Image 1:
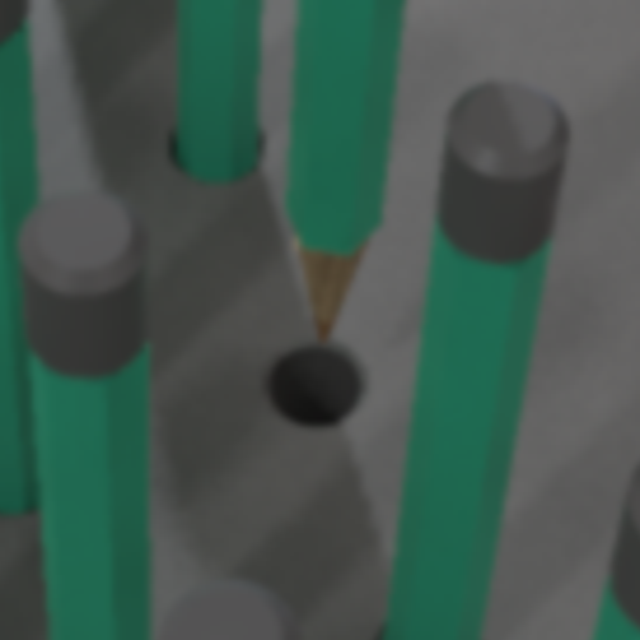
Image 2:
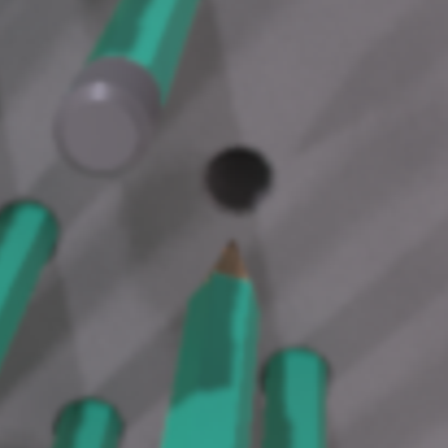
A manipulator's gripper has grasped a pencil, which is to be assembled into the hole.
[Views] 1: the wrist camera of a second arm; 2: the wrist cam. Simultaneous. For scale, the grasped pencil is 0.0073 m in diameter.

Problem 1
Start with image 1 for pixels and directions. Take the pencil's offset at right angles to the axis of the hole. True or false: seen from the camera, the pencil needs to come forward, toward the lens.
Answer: False
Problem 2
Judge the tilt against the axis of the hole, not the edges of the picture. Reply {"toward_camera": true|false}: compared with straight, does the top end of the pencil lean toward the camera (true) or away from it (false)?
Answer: {"toward_camera": true}
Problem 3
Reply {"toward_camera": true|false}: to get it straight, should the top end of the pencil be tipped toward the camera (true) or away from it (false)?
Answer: {"toward_camera": false}
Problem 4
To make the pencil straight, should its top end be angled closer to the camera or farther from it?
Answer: It should be angled farther from the camera.
